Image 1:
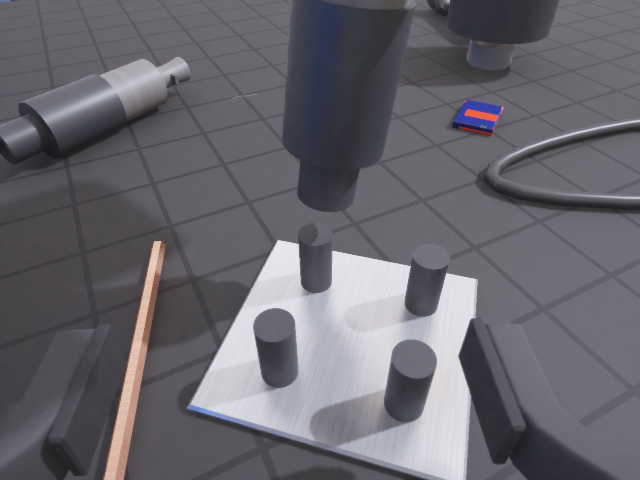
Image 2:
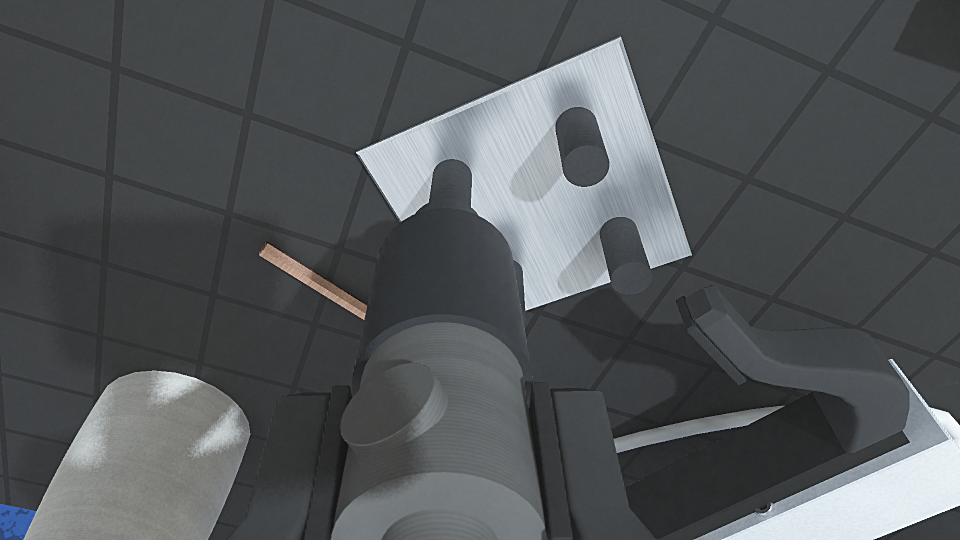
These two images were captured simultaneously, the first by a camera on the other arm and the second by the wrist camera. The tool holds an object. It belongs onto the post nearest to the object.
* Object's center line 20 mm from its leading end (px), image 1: (335, 129)
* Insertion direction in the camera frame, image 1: [0.01, 0.74, 0.68]
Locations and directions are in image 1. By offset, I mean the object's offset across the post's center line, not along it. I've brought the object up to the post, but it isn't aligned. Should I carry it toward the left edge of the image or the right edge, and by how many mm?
The left edge, 3 mm
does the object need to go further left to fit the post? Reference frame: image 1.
yes
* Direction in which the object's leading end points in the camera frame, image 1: [-0.11, 0.77, 0.62]
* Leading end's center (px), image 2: (446, 232)
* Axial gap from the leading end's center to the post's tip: 11 mm
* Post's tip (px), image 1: (315, 234)
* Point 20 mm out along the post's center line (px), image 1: (314, 176)
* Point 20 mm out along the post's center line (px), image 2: (443, 272)
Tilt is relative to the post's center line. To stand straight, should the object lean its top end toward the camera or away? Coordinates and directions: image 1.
toward
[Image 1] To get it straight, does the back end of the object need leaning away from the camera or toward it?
Toward the camera
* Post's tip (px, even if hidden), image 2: (448, 219)
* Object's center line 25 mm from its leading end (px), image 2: (445, 295)
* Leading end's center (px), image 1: (325, 196)
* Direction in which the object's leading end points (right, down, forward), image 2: [-0.04, -0.50, 0.87]
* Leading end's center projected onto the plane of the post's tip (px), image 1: (325, 227)
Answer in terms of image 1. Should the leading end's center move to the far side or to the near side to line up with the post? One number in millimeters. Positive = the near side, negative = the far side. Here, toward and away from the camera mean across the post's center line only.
3
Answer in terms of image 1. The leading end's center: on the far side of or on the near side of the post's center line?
Far side
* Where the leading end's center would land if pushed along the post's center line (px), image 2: (449, 204)
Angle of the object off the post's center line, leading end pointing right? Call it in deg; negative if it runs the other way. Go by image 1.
-6.9
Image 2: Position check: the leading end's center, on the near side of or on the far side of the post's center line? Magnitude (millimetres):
Near side, 4 mm
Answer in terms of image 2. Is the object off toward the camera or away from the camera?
toward the camera
